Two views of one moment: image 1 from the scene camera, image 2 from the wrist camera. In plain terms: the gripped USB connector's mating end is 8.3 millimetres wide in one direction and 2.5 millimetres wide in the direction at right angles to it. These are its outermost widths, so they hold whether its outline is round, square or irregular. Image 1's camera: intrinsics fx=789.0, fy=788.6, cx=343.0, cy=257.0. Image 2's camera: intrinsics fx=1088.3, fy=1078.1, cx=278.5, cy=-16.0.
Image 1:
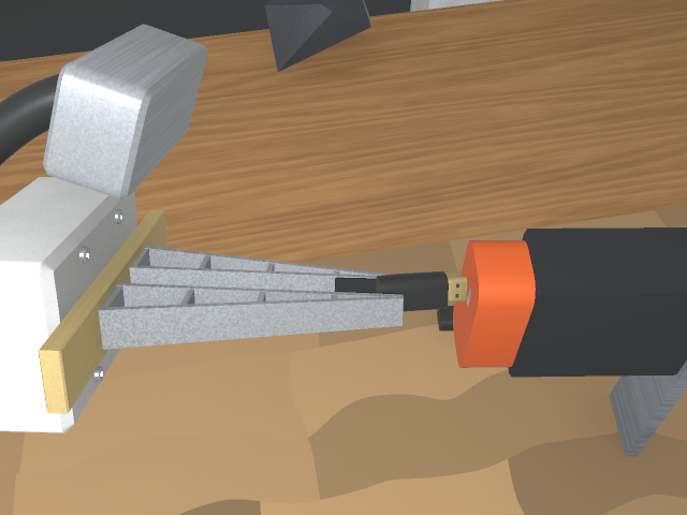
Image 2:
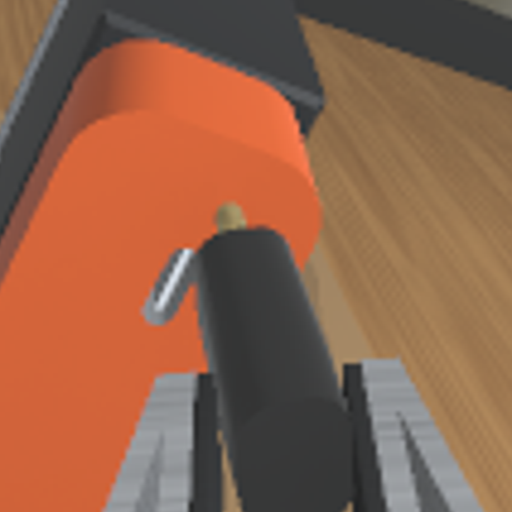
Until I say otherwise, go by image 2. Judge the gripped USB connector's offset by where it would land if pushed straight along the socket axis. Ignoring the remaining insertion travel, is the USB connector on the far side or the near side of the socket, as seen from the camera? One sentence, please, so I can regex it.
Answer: It is on the near side.
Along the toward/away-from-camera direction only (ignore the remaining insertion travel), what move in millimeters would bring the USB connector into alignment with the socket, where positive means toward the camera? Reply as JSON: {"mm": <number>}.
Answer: {"mm": -6.0}
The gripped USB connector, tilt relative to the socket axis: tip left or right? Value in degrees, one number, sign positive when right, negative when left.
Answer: -5.4
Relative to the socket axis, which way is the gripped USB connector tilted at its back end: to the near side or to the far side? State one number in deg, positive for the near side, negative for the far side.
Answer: -0.6
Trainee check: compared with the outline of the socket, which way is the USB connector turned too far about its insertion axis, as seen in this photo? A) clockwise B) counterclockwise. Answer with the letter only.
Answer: B
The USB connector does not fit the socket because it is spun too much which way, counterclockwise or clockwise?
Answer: counterclockwise
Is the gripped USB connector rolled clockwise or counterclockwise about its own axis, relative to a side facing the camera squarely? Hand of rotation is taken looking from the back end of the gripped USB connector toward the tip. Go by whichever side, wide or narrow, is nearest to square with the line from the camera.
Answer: Clockwise
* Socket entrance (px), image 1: (468, 297)
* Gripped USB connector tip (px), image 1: (466, 288)
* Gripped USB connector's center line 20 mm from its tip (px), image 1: (405, 292)
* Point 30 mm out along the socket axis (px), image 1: (378, 298)
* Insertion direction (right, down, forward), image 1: [1.00, -0.01, 0.03]
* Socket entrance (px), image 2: (171, 287)
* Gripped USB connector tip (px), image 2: (230, 240)
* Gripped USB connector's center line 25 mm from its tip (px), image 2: (285, 428)
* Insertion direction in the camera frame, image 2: [-0.10, -0.31, 0.94]
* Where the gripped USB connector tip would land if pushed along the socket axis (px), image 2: (229, 227)
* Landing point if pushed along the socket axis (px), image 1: (473, 288)
